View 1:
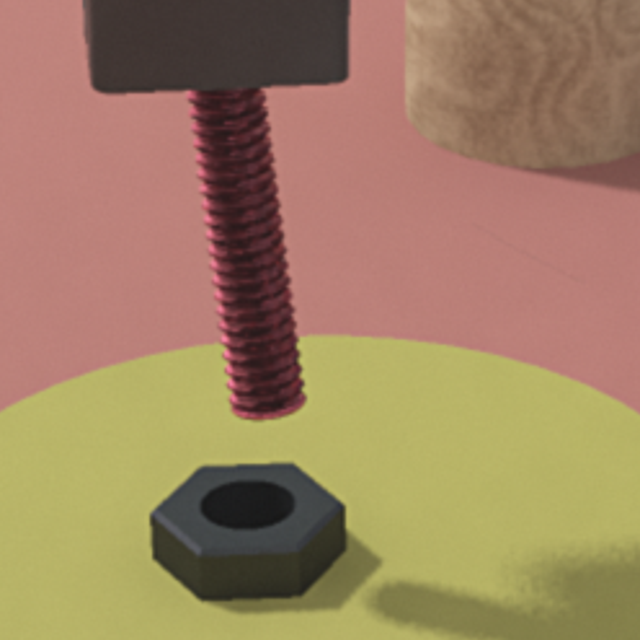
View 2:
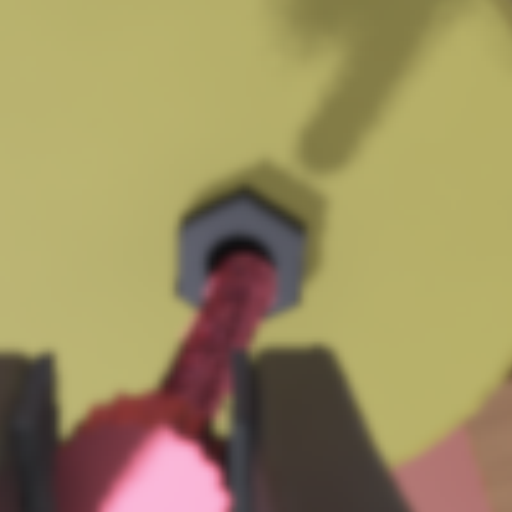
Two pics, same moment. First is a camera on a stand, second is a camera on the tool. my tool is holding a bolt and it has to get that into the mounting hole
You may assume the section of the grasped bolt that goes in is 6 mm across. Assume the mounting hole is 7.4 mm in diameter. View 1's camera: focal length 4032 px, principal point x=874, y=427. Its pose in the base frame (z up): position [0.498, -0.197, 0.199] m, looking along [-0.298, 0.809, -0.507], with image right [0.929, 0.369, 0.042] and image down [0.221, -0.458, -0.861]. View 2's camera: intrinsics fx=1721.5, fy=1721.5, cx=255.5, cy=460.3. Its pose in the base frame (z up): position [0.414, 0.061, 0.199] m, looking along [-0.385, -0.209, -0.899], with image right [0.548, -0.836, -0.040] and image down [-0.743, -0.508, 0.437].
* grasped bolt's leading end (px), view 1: x=268, y=407
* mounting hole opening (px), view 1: x=247, y=504
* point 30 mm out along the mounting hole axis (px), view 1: x=232, y=159
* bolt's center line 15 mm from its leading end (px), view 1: x=243, y=221
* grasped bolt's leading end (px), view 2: x=247, y=282
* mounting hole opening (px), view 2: x=239, y=267
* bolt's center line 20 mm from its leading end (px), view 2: x=200, y=376
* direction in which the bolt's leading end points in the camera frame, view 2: [0.20, -0.50, 0.84]
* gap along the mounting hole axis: 9.3 mm
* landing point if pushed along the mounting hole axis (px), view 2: x=251, y=250
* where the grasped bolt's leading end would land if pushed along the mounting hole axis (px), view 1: x=272, y=511
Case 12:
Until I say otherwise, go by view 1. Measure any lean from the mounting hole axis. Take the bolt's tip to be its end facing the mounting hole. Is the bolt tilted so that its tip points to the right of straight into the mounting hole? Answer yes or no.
yes
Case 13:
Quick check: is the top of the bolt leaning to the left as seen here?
Yes.
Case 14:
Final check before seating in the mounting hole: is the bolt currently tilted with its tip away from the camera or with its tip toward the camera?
It is tilted with its tip 9° toward the camera.
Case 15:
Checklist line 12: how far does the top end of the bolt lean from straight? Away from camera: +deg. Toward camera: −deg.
9°
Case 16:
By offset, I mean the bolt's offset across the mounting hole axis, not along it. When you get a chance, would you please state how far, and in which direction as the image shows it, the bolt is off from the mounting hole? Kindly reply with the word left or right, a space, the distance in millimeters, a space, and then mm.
right 1.9 mm
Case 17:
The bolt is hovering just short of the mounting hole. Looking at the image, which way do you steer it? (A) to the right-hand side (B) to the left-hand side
B
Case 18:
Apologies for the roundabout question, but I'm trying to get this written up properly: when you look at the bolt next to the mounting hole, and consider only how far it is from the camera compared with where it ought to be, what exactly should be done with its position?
Move it farther from the camera
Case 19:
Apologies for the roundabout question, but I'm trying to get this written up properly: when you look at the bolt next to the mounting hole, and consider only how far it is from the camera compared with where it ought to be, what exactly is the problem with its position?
It's too close to the camera
